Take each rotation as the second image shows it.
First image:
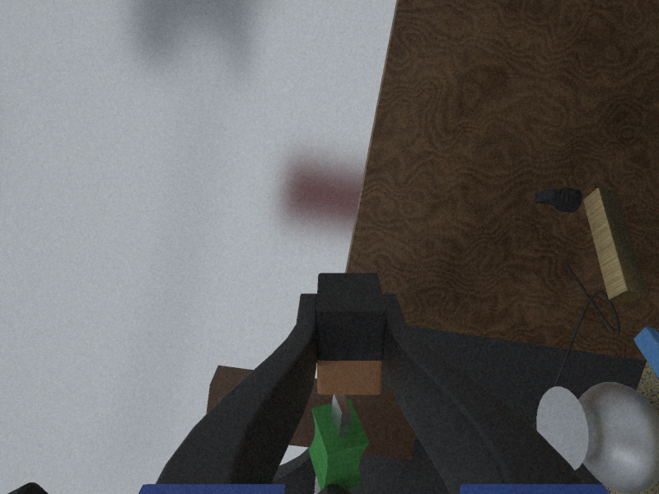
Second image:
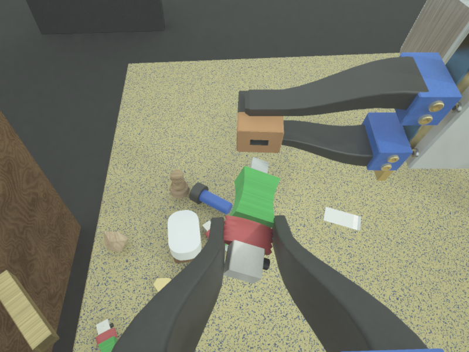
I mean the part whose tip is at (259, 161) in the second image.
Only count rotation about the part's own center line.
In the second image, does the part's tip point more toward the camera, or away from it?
Away
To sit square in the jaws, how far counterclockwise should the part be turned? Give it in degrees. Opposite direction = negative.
20
